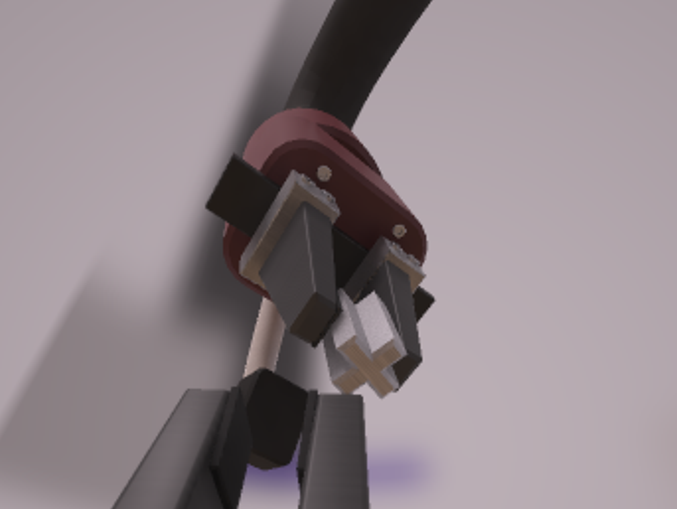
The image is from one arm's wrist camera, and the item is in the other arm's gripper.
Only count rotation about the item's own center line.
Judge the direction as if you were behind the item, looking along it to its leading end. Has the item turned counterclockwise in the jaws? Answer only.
Yes
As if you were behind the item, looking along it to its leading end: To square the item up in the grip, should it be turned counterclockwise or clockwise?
Clockwise
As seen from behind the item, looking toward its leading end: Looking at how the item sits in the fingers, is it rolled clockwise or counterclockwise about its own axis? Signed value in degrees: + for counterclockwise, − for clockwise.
18
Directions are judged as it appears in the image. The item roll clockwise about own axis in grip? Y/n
Yes
